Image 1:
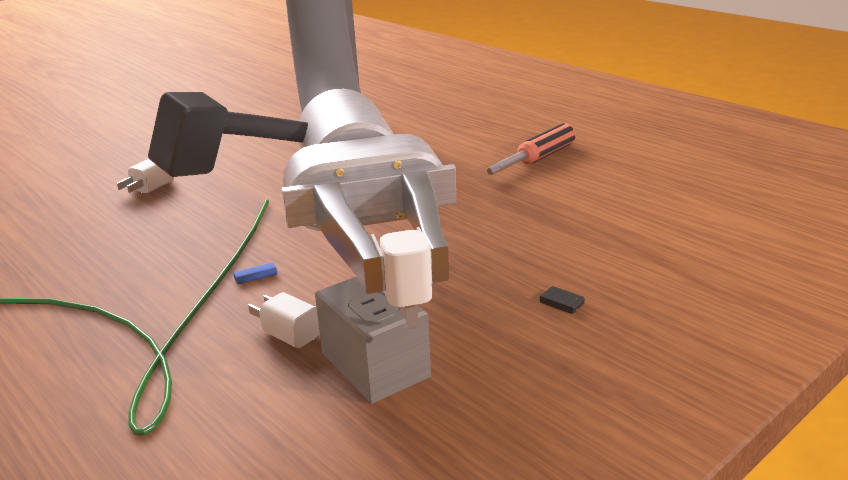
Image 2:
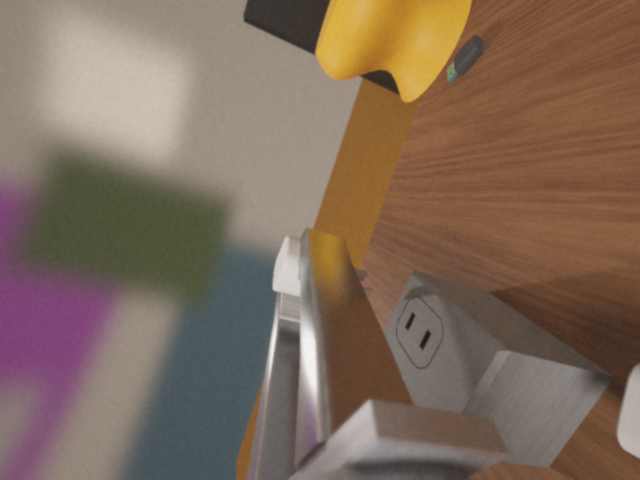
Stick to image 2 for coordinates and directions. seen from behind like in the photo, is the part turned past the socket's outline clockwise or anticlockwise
clockwise
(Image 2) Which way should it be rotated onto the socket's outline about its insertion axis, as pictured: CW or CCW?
CCW
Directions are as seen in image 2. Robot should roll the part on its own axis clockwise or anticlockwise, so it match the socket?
anticlockwise
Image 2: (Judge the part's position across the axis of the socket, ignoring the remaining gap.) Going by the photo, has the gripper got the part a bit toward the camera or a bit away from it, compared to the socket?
A bit away from the camera, 33.6 mm.
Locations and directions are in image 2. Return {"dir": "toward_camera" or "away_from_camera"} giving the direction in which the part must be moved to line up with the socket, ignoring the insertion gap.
{"dir": "toward_camera"}
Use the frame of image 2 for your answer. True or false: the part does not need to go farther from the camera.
True
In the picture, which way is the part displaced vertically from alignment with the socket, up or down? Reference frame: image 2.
Up
